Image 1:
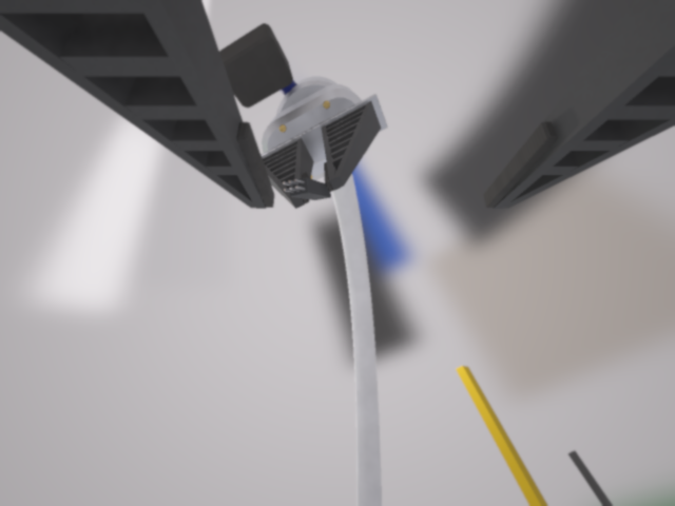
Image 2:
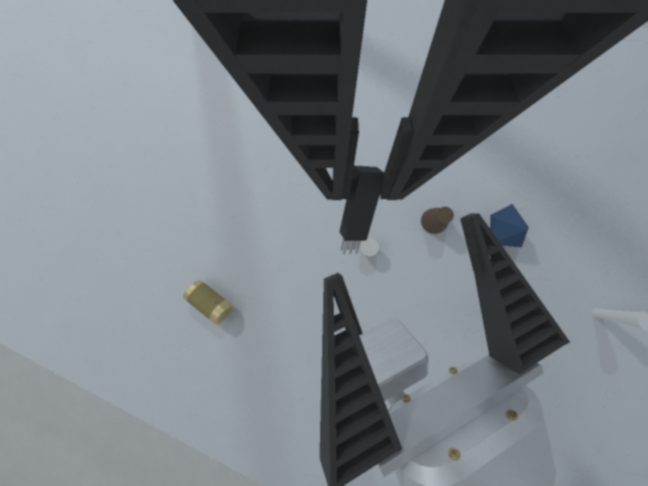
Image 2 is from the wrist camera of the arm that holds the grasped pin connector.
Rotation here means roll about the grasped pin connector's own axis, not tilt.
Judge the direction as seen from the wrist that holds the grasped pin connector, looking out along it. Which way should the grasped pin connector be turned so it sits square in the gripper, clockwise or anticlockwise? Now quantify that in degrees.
16° clockwise

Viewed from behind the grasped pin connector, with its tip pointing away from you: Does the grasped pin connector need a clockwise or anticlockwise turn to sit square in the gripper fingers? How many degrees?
16° clockwise

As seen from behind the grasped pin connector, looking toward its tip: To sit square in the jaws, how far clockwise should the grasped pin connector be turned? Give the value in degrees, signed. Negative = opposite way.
16

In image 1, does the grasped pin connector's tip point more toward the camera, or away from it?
Toward
